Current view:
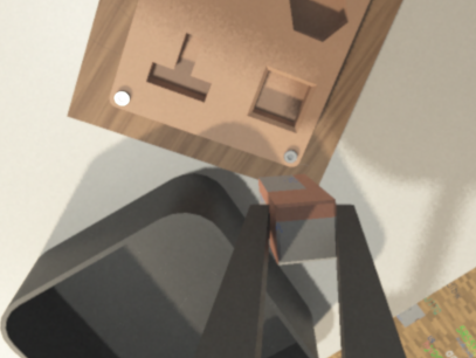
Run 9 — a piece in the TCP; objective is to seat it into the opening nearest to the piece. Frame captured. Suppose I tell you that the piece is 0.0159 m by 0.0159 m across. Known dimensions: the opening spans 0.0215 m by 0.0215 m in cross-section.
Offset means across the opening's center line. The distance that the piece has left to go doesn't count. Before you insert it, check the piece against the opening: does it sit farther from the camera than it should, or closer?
Farther
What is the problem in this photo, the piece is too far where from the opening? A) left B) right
A
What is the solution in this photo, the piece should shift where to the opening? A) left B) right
B
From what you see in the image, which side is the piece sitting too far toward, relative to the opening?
The left
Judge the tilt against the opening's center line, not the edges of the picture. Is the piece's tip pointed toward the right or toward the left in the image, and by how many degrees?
Toward the left, 7°
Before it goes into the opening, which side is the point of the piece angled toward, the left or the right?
It's angled toward the left.
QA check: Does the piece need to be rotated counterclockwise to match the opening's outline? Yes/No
No
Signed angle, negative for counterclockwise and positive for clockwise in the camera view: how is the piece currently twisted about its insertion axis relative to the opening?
-23°
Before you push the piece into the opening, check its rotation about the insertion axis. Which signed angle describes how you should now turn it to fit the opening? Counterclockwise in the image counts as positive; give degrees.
-23°
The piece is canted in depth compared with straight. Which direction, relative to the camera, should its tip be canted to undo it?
Toward the camera
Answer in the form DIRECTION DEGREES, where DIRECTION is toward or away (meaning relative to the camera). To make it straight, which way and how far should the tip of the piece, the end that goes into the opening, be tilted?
toward 15
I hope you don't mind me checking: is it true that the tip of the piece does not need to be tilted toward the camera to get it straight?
No
